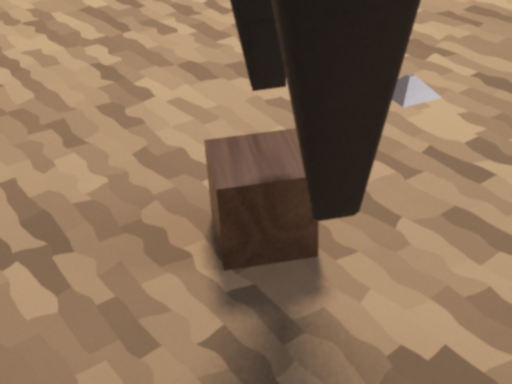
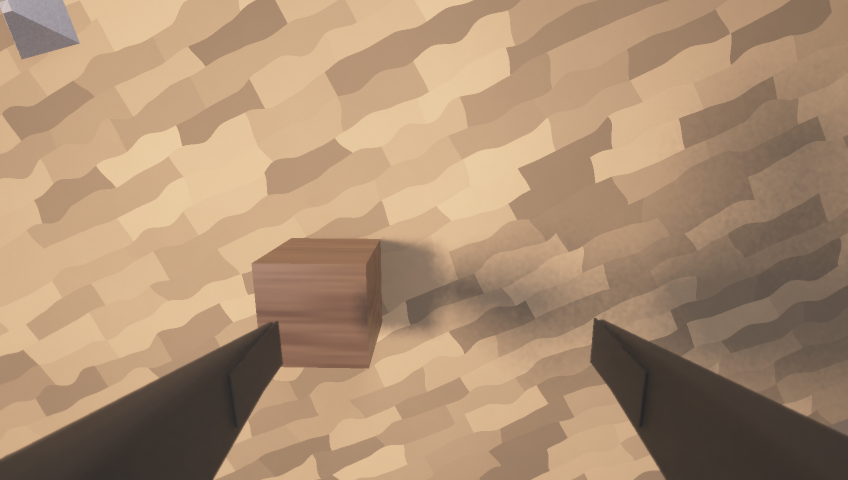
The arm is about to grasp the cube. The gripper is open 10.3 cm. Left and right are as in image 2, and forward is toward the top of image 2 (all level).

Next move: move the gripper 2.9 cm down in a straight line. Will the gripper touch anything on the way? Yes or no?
No
